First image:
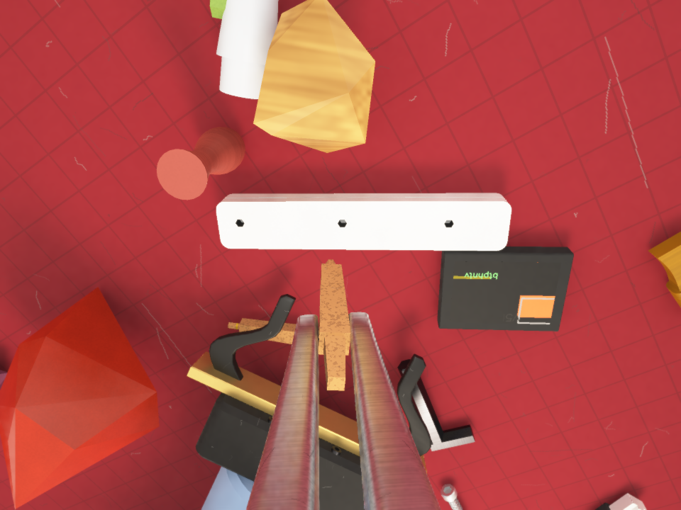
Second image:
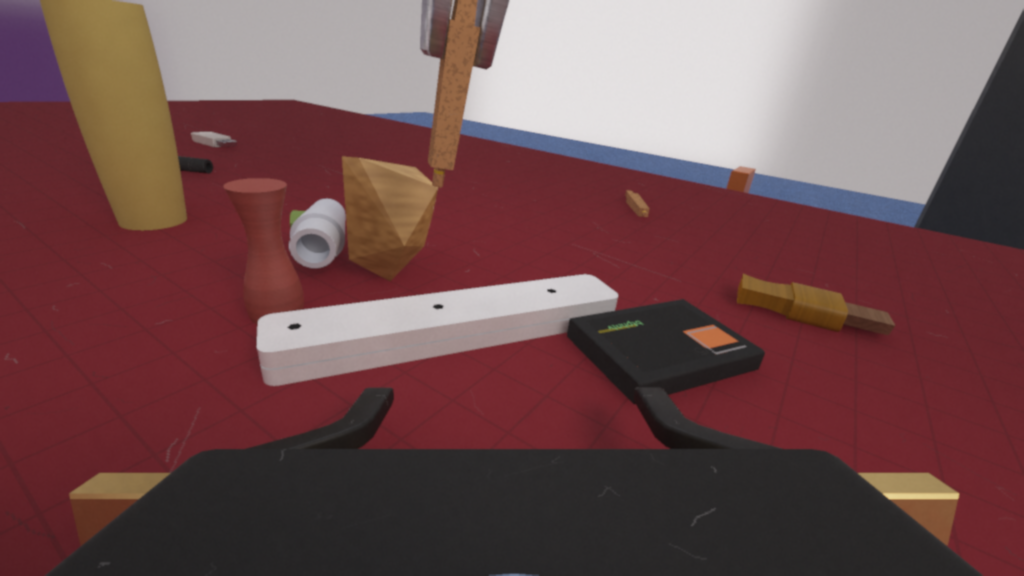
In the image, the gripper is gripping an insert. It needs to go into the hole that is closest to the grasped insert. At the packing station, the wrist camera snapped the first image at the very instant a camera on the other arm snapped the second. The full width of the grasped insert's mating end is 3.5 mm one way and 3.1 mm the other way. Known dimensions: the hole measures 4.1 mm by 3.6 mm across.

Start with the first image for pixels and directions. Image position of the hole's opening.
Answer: (342, 223)
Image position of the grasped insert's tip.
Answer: (330, 263)
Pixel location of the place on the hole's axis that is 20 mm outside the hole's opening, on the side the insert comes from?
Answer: (338, 240)
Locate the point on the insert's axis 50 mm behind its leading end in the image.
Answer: (334, 352)
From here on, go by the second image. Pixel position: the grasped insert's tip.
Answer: (437, 185)
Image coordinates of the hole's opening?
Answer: (438, 306)
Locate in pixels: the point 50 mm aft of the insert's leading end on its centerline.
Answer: (464, 8)
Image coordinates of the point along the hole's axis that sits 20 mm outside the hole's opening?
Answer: (439, 255)
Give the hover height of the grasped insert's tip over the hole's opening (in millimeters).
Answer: 43.9 mm
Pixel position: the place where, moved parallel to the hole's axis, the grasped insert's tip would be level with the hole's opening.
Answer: (435, 305)
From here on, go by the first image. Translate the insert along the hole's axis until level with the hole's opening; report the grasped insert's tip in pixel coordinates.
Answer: (340, 221)
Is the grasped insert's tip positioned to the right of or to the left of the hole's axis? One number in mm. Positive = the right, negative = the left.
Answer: -0.8
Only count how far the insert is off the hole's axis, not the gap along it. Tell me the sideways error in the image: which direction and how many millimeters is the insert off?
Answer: Left, 0.8 mm
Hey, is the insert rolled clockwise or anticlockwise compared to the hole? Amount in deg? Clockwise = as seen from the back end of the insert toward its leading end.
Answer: Hard to tell from this view: somewhere between 19° clockwise and 13° anticlockwise. I'd look again from closer, or from another side.
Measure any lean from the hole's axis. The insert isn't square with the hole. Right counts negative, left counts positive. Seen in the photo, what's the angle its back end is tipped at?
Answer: -8°
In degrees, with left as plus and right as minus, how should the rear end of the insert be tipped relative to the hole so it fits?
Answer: +8°
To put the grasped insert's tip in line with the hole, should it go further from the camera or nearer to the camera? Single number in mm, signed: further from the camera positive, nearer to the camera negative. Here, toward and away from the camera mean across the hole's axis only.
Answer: 1.0
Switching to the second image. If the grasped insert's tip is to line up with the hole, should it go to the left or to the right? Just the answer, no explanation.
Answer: Right
